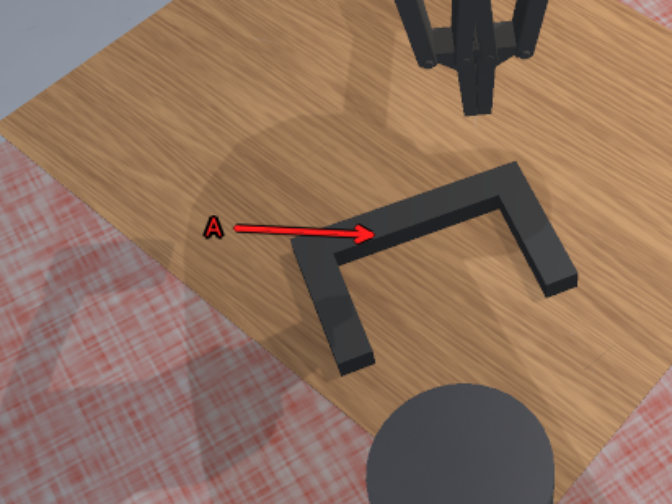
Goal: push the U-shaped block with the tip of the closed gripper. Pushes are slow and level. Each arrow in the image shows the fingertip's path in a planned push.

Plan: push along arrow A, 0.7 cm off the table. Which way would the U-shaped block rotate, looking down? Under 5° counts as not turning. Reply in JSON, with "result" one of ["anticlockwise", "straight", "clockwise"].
{"result": "anticlockwise"}
